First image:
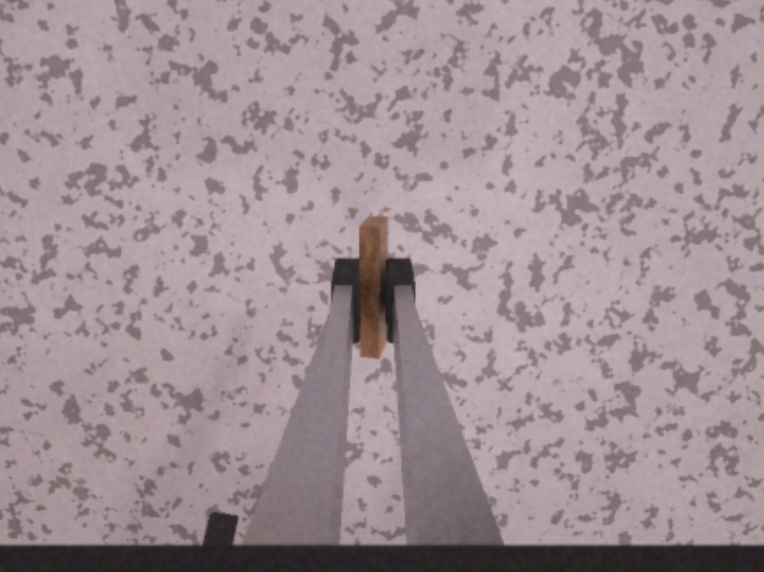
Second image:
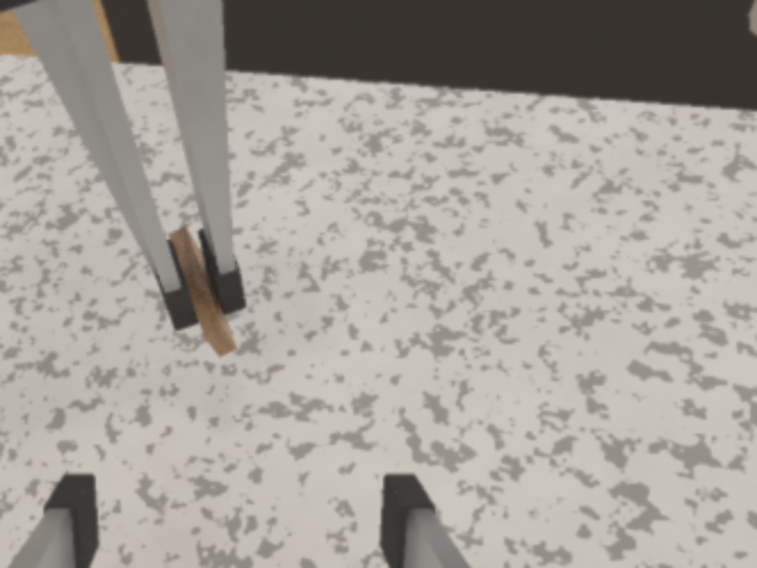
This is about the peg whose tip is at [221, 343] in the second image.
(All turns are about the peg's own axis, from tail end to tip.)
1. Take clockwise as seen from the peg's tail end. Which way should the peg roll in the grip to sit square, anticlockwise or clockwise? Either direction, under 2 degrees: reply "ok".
Anticlockwise
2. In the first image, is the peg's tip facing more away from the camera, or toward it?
Away
